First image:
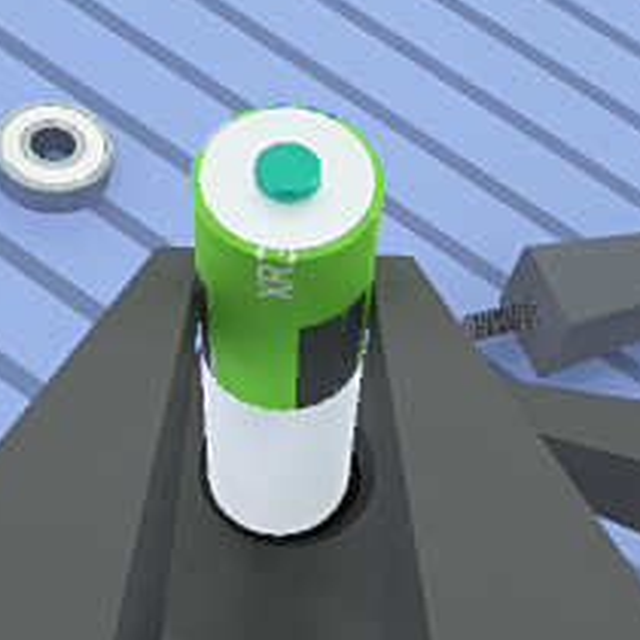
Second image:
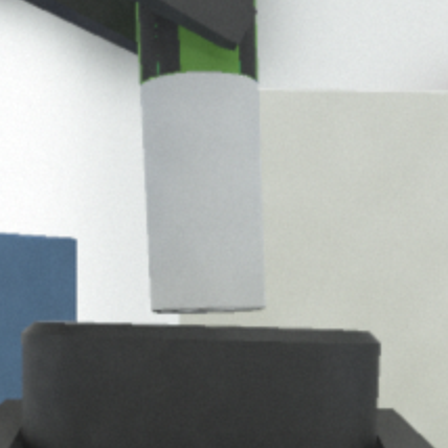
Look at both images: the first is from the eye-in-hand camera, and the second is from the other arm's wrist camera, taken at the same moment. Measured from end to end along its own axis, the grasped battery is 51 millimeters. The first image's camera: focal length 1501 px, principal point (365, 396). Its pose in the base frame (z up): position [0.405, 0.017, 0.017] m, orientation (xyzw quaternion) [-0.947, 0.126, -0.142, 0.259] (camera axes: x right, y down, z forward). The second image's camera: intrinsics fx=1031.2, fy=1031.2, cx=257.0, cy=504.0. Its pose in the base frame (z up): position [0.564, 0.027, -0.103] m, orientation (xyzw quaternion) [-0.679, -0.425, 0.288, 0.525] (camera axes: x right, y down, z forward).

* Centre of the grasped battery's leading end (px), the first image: (278, 471)
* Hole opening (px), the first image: (288, 466)
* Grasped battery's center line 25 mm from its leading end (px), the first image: (282, 348)
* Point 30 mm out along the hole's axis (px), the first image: (304, 299)
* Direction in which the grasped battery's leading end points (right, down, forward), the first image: [-0.06, 0.48, 0.88]
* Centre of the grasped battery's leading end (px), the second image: (208, 312)
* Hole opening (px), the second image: (221, 326)
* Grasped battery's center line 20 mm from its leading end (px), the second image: (201, 144)
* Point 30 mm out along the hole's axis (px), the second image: (227, 70)
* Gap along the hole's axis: 1.7 mm
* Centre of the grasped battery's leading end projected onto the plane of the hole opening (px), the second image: (208, 325)
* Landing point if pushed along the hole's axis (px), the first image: (278, 479)
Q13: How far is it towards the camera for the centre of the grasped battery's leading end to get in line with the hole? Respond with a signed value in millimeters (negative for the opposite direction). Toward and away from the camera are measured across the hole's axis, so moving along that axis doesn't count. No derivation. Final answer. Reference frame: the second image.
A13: 0.8
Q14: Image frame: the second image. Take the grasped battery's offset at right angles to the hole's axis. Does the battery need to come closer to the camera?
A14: Yes.
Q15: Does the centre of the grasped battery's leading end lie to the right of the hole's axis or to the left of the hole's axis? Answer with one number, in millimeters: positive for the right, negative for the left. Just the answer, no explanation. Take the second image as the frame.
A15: -1.7
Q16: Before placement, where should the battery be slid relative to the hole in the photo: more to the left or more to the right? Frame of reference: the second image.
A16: It should be slid more to the right.
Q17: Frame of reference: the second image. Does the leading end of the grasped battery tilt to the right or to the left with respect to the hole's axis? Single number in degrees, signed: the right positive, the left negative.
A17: 3
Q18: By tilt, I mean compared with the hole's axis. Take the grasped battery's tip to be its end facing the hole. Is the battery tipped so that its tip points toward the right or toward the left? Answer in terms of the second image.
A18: Its tip points toward the right.
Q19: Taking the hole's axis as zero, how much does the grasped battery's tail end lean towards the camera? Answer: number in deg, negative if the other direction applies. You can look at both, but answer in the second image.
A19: -1
